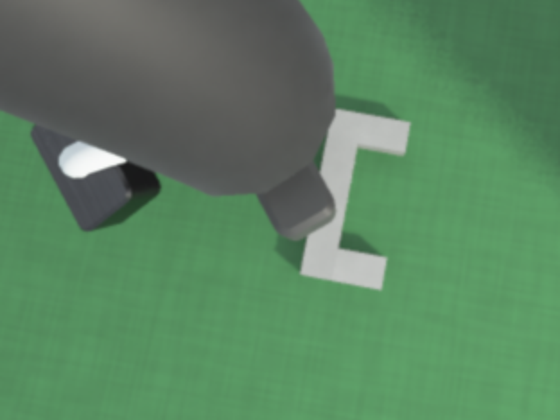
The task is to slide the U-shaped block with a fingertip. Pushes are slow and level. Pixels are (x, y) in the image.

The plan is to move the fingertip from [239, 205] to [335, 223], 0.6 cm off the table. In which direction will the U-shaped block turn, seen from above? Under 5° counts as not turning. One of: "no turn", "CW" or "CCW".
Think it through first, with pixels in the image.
In the image, it goes mostly right.
The center of mass is at [346, 196].
The push's line passes below the center of mass.
Pushing right, below the center of mass, turns it counterclockwise.
Answer: CCW
